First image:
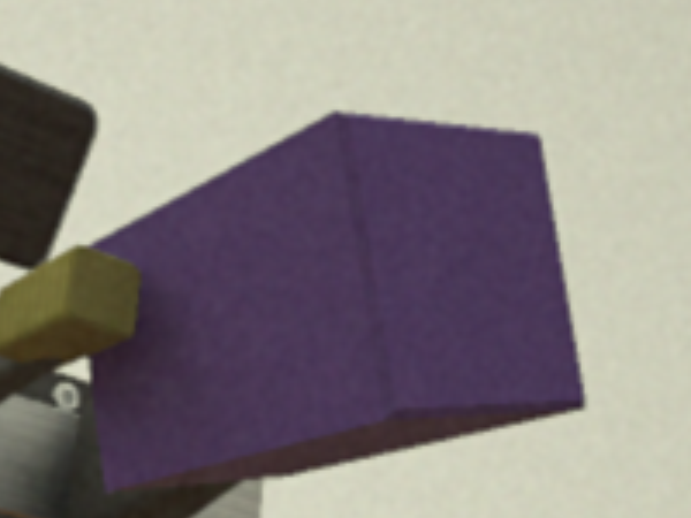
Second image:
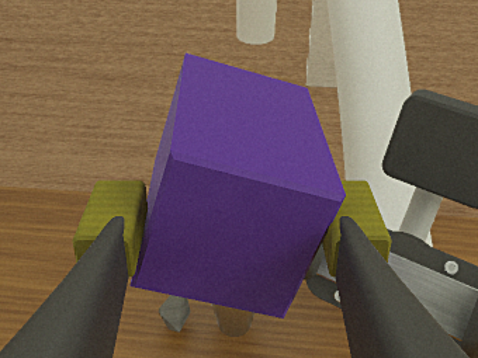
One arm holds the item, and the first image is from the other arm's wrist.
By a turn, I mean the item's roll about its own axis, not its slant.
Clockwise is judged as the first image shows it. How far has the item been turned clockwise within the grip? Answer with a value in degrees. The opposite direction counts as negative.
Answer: -17
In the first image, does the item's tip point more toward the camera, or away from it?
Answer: Toward
